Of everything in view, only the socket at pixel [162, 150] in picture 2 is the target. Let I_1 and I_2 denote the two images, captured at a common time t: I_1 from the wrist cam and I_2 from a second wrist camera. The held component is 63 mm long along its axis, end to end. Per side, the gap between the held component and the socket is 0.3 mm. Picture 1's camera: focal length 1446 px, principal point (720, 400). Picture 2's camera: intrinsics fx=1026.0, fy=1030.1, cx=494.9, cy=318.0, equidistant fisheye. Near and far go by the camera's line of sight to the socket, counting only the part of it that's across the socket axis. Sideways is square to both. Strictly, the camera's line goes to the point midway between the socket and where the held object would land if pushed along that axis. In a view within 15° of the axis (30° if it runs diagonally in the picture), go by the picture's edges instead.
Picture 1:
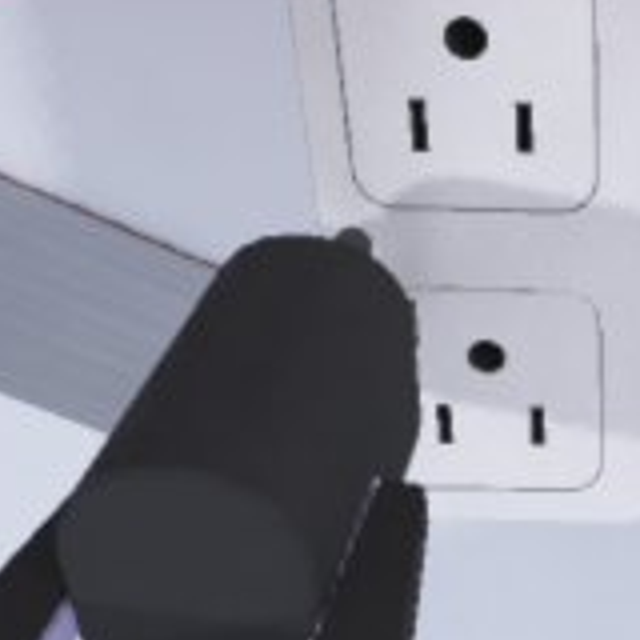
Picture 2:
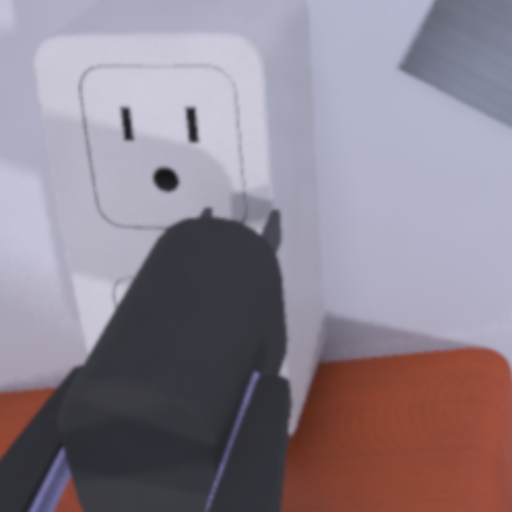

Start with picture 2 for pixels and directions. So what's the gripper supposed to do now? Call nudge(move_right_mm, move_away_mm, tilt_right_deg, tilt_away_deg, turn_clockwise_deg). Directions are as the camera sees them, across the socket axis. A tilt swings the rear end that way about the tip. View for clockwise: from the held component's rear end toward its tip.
nudge(-22.8, -5.7, -2, 1, 0)
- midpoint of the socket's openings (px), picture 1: (489, 393)
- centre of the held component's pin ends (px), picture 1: (359, 283)
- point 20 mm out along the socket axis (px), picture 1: (468, 482)
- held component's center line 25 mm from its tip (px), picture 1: (306, 390)
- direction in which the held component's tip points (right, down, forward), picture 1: [0.03, -0.55, 0.83]
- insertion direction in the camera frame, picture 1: [-0.01, -0.55, 0.83]
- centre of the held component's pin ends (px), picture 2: (246, 247)
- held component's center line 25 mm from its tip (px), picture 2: (211, 323)
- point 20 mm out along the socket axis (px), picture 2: (122, 200)
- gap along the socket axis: 2.4 mm
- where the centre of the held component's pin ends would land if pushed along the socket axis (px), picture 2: (249, 241)
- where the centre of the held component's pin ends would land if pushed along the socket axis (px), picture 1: (363, 273)
